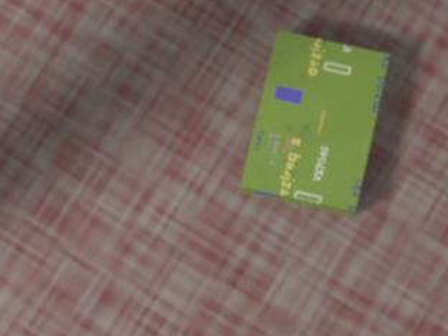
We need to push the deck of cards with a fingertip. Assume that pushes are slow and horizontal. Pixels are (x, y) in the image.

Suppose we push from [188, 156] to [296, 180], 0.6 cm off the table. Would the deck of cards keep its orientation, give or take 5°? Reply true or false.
false
